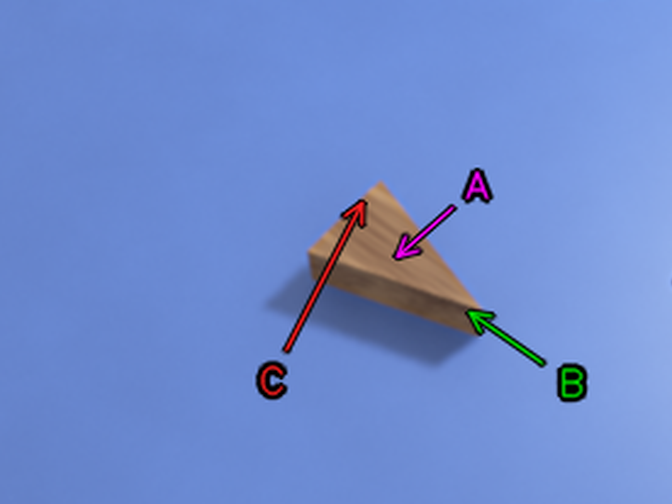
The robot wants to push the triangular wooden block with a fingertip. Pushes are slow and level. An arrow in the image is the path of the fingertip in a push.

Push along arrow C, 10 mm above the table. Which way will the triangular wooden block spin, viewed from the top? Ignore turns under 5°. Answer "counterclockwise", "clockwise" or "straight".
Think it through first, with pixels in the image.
The push goes from [286, 350] to [362, 203].
In the image, it goes mostly up.
The center of mass is at [389, 260].
The push's line passes left of the center of mass.
Pushing up, left of the center of mass, turns it clockwise.
Answer: clockwise
